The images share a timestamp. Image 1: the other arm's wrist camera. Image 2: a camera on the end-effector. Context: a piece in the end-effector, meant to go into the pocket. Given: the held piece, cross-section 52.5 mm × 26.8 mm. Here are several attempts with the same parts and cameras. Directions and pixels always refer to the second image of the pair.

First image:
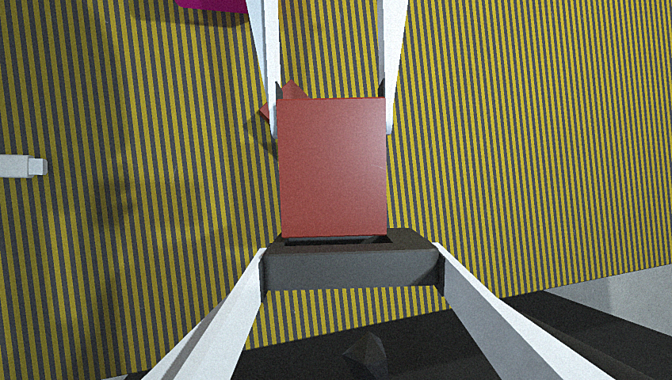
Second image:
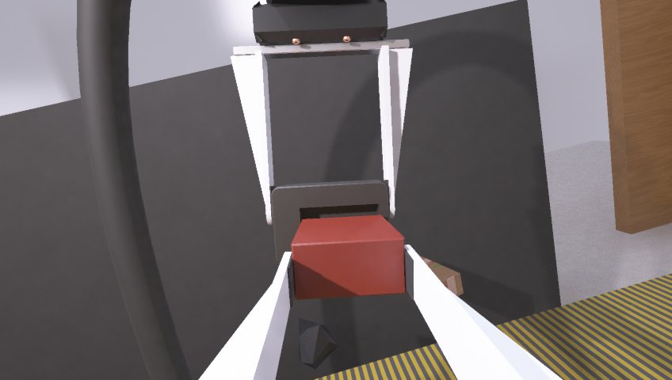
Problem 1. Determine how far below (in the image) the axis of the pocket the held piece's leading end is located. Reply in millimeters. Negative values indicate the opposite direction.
6.5
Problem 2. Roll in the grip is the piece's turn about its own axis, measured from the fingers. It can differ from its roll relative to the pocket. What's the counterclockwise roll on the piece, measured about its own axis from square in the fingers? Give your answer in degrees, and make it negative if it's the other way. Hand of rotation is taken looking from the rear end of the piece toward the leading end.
0
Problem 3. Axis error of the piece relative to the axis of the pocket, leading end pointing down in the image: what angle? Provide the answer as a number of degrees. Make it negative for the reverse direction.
3
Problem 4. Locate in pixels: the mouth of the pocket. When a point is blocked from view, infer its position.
[340, 226]

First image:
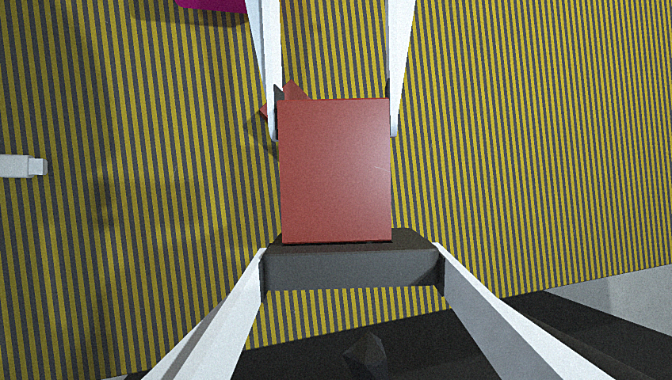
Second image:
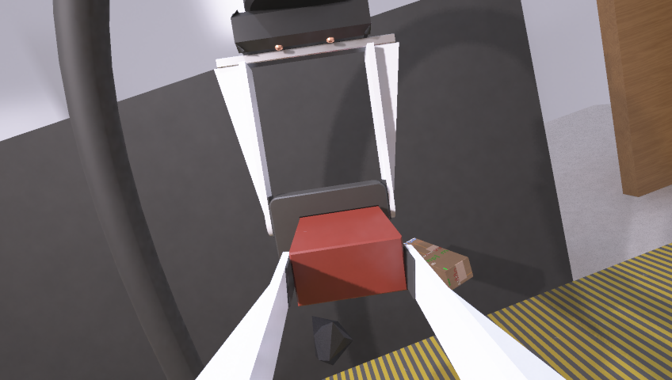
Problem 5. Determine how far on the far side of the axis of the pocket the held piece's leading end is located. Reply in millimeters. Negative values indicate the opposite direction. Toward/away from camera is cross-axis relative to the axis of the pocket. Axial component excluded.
-0.2
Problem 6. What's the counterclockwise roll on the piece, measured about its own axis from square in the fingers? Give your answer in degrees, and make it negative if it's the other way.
5
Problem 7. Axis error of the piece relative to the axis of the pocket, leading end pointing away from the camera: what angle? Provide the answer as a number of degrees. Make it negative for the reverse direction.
0
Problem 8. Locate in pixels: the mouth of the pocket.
[341, 230]

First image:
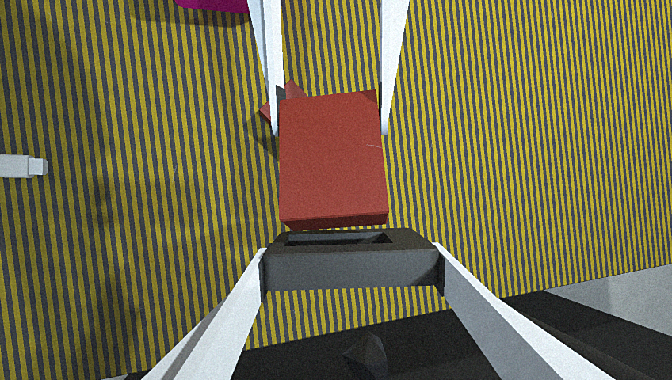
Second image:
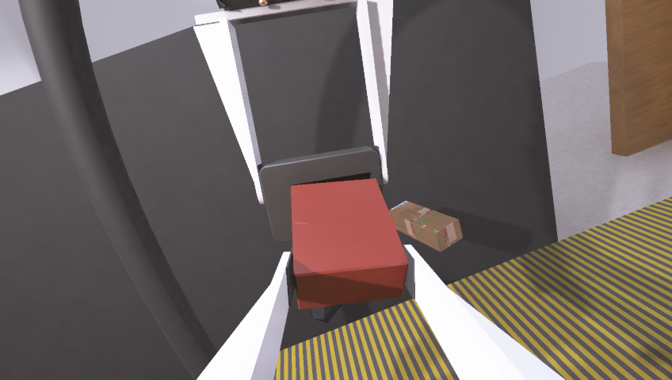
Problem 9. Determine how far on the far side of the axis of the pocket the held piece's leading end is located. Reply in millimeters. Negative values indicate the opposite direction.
-3.1
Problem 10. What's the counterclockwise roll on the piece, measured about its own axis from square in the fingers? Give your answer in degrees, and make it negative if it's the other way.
-1
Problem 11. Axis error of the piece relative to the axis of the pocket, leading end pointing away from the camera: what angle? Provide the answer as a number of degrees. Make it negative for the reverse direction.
-22
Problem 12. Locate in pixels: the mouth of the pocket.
[333, 198]

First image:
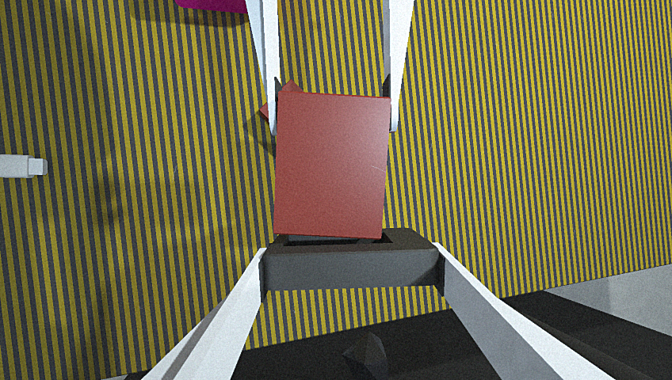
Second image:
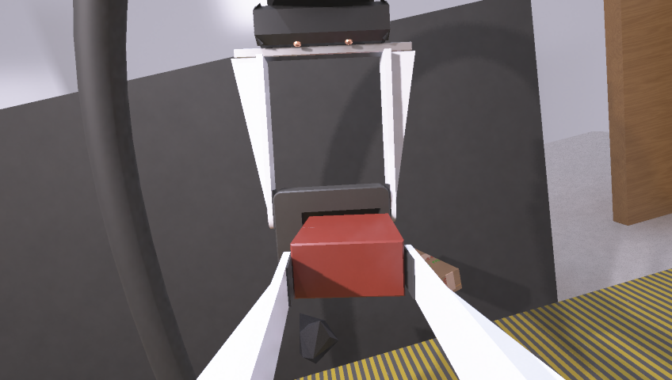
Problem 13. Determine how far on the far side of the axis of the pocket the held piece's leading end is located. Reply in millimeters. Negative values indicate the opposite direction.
2.7
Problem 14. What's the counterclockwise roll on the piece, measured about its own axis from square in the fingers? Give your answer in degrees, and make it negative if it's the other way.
0
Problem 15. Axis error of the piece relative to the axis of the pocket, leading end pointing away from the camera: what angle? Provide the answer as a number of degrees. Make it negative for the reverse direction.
4
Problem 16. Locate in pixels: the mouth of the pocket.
[342, 230]

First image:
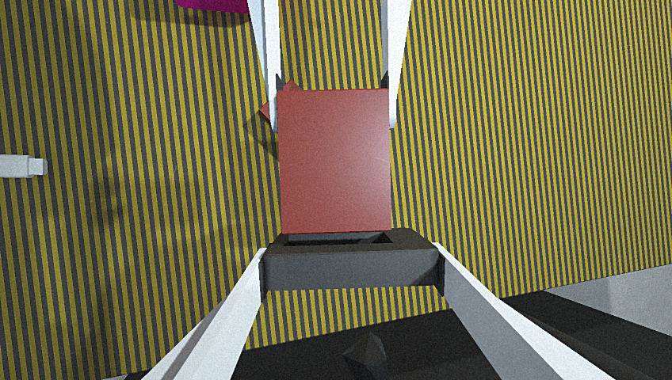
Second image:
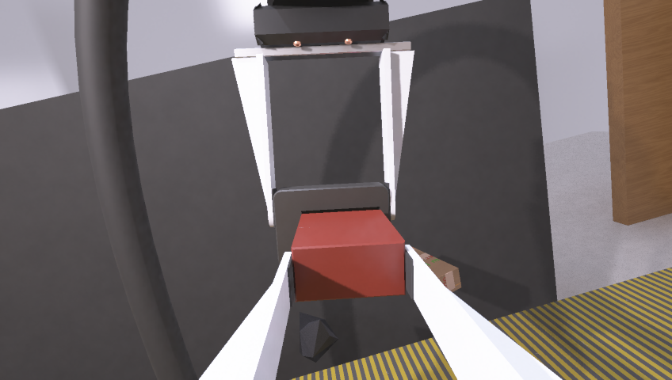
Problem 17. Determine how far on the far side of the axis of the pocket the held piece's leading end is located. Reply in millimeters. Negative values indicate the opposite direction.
0.0
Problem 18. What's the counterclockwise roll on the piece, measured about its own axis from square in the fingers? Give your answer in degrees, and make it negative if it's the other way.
0
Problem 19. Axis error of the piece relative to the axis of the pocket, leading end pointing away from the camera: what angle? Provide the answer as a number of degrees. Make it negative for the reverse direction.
0
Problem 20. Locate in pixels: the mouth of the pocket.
[341, 228]
